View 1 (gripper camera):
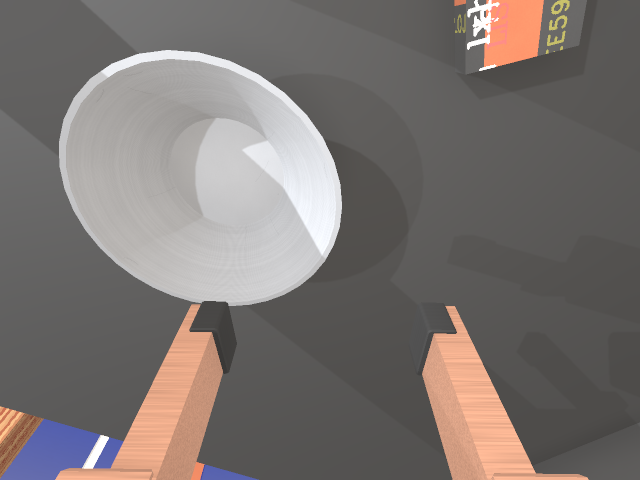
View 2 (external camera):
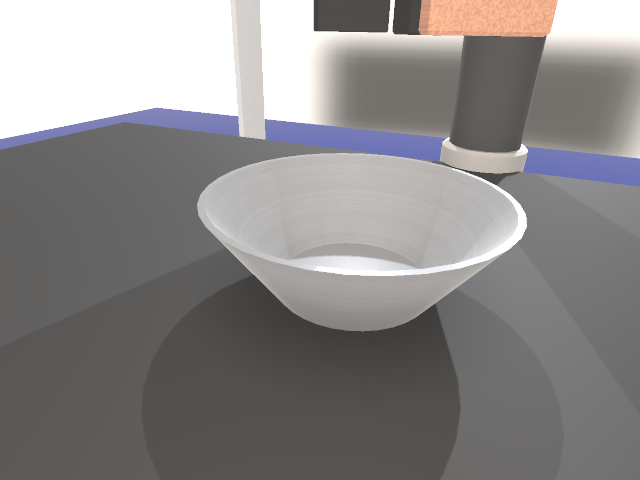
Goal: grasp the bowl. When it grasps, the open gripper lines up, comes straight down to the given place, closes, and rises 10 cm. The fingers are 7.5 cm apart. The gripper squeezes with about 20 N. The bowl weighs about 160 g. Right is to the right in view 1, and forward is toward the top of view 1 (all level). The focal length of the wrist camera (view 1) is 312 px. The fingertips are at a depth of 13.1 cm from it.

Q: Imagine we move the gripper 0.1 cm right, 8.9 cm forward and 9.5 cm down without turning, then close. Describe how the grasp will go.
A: A finger hits the bowl on the way in.

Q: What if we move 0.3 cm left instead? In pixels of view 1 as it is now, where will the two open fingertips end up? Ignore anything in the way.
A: (227, 323) and (406, 325)

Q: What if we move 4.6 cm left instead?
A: (123, 323) and (301, 324)

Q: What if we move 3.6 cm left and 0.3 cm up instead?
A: (145, 328) and (326, 329)

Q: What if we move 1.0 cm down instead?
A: (238, 306) and (406, 307)
